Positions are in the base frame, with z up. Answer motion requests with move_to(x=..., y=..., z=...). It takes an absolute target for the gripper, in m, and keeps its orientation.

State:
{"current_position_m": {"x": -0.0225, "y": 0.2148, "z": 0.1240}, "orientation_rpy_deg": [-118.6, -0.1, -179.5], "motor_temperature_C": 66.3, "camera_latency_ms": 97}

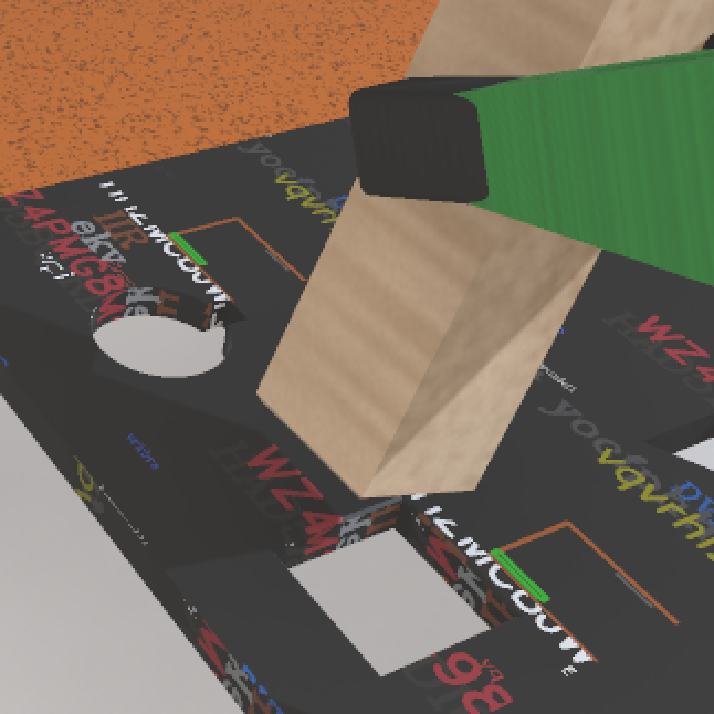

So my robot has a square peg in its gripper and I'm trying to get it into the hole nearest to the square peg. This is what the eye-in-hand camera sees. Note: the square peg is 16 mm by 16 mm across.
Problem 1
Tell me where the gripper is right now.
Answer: {"x": -0.0225, "y": 0.2148, "z": 0.1240}
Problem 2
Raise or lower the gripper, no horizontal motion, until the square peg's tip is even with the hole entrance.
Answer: move_to(x=-0.0225, y=0.2148, z=0.1139)
